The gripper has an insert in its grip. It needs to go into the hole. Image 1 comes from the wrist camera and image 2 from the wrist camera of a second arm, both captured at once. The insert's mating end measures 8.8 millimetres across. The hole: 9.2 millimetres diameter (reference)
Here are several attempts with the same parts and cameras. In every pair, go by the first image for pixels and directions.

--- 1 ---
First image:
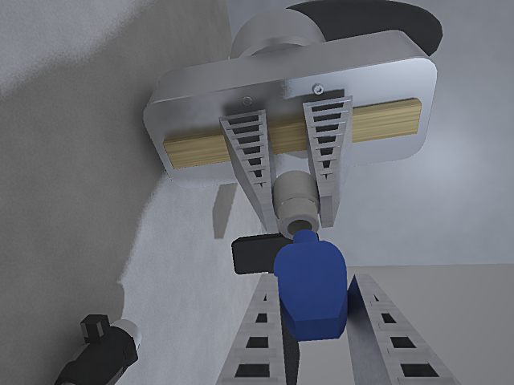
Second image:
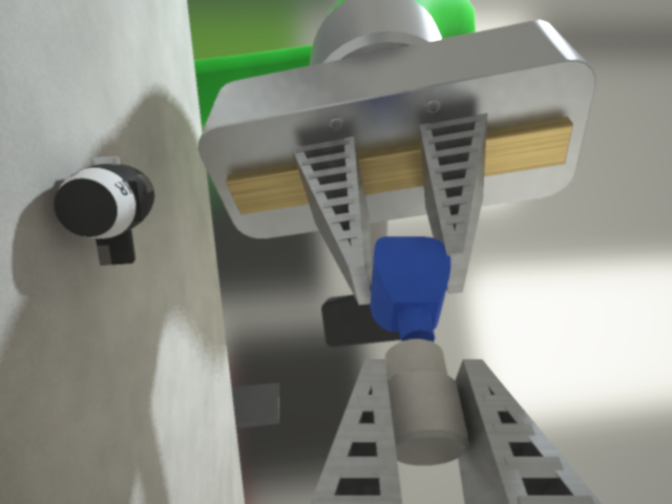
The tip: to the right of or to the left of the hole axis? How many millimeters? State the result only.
1 mm right
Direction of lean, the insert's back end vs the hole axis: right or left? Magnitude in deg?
0°
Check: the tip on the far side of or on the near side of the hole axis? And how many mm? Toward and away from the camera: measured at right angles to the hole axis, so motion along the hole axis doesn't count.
1 mm to the far side
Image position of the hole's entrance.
(299, 228)

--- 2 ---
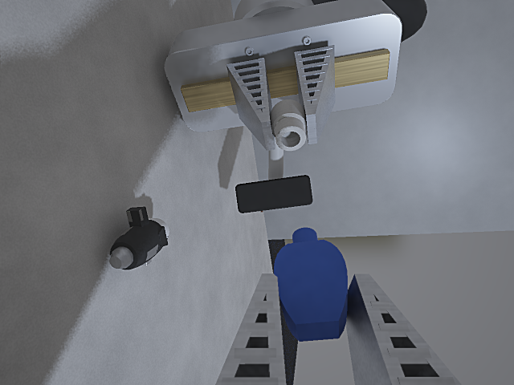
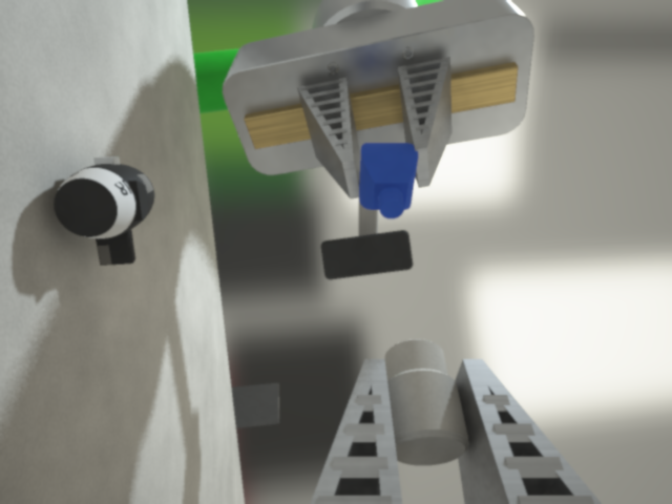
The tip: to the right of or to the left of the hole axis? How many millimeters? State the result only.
0 mm
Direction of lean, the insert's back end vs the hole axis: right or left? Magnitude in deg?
0°
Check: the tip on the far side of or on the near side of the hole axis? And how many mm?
0 mm
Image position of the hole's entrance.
(290, 139)

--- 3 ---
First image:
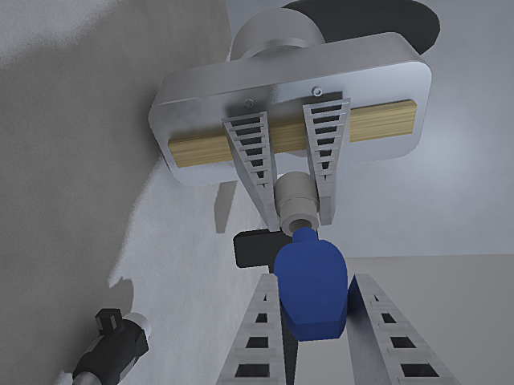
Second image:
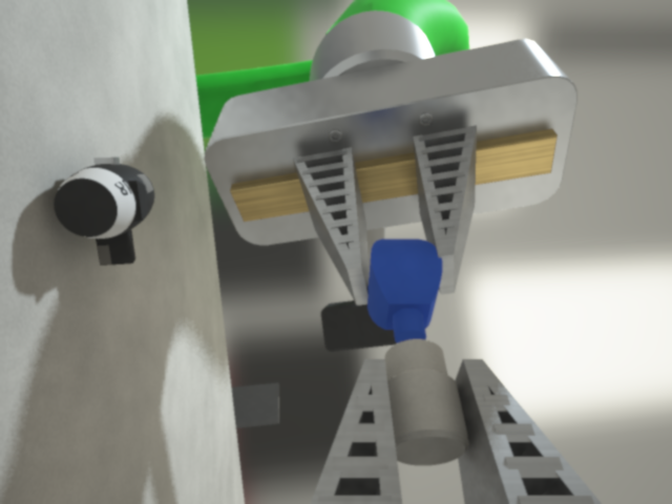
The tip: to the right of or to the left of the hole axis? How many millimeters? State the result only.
1 mm right
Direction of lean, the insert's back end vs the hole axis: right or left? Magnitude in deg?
0°
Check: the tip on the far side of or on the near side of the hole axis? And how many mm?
6 mm to the near side
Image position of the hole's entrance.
(300, 226)
